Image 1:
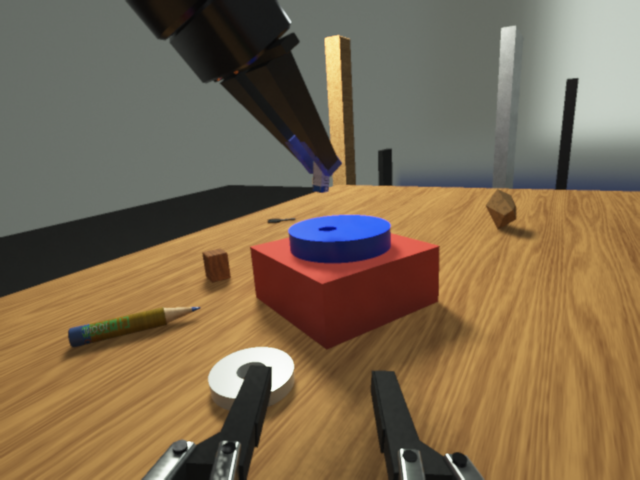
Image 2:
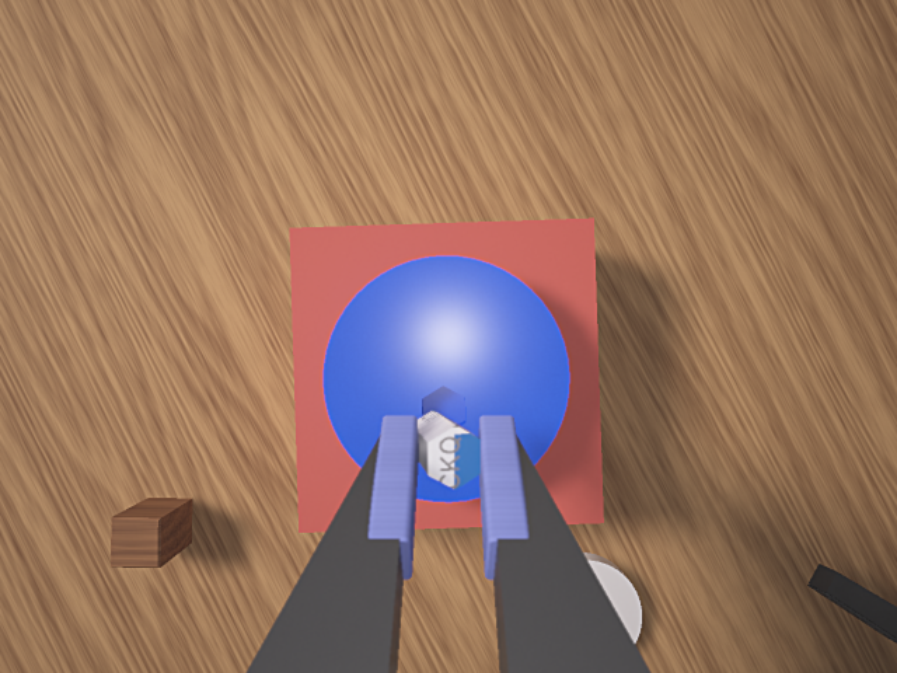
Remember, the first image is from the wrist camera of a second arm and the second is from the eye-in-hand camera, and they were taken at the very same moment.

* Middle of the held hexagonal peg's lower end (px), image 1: [320, 190]
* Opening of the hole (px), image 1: [327, 228]
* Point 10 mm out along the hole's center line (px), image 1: [326, 216]
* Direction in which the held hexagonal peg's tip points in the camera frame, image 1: [-0.05, 0.90, 0.44]
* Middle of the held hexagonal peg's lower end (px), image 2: [433, 436]
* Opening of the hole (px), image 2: [443, 410]
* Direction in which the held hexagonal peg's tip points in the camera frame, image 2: [-0.21, 0.01, 0.98]
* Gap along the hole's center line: 31.5 mm
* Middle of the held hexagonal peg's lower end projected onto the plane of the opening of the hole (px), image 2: [436, 419]
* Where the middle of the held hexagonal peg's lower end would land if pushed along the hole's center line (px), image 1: [322, 228]

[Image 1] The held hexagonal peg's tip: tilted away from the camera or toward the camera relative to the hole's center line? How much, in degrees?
Away, 9.9 deg

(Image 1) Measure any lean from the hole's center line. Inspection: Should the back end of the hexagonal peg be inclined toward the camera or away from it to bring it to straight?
The back end should be inclined 9.9° away from the camera.

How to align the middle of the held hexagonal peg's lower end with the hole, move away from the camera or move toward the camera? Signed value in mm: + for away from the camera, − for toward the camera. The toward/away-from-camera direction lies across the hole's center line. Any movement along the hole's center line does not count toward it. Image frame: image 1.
-0.8

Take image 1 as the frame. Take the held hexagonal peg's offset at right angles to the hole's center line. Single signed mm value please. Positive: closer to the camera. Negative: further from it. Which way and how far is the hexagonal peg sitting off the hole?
-0.8

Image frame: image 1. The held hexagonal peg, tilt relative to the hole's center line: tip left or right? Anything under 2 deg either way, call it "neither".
Left

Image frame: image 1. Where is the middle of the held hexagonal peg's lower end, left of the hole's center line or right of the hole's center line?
Left

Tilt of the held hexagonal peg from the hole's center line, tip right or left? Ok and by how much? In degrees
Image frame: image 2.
Left, 12.0 deg

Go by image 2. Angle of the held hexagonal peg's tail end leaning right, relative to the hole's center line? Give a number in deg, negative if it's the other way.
12.0
